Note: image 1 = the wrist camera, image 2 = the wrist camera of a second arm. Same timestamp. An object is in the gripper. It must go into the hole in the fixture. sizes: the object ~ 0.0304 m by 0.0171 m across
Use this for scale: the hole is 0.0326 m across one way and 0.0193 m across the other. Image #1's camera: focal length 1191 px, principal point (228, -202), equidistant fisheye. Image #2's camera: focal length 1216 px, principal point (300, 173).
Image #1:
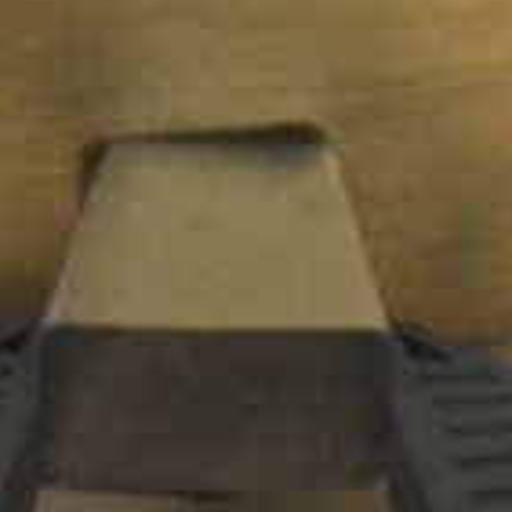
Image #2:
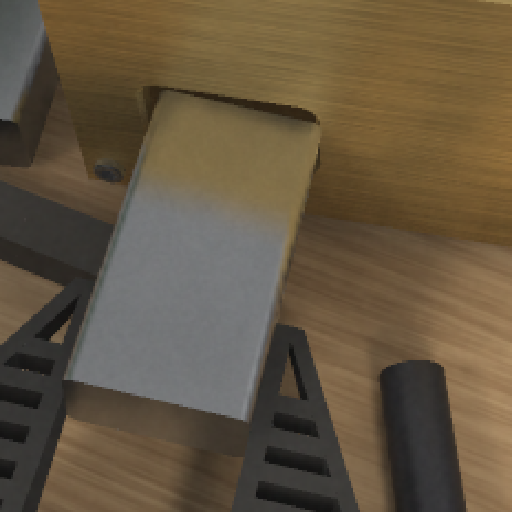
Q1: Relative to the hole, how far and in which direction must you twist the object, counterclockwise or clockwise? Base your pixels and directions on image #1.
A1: Twist it 7° counterclockwise.
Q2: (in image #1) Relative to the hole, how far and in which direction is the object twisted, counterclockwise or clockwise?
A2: It's twisted 7° clockwise.
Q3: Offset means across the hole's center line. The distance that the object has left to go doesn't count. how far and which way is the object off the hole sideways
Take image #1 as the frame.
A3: 1.7 mm right
